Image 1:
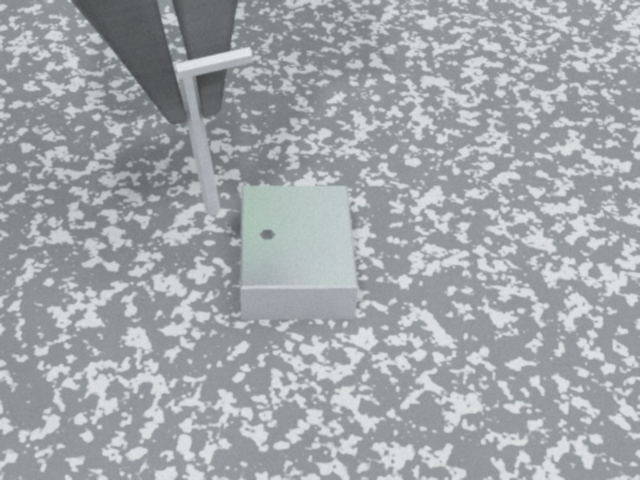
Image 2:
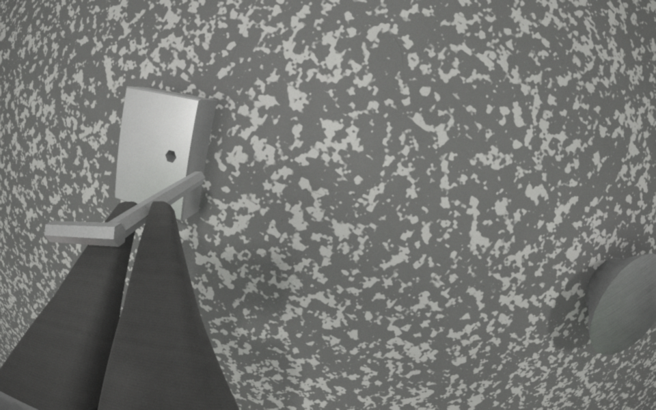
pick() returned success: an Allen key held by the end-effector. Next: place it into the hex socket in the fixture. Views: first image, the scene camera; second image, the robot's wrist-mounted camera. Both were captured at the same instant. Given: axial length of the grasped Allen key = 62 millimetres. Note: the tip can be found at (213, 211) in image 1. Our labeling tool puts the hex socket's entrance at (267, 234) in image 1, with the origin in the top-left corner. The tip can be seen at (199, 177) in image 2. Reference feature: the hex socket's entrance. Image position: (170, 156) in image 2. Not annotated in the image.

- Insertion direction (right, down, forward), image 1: [-0.04, 0.72, 0.69]

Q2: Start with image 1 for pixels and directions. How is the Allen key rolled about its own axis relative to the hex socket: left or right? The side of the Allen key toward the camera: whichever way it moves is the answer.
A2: Right

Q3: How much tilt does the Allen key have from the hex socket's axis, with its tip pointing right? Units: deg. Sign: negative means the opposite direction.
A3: +6
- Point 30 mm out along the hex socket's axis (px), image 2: (126, 168)
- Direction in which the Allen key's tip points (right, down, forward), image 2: [0.00, -0.29, 0.96]
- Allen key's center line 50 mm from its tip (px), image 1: (190, 93)
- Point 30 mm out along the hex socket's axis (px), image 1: (268, 169)

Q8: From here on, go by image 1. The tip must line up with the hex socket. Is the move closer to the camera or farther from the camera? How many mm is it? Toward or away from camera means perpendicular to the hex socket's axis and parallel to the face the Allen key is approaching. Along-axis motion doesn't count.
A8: Closer, 3 mm

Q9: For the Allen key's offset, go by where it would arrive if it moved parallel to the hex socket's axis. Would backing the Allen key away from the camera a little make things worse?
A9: Yes
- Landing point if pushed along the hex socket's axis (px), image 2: (208, 173)
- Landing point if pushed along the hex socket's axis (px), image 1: (213, 229)
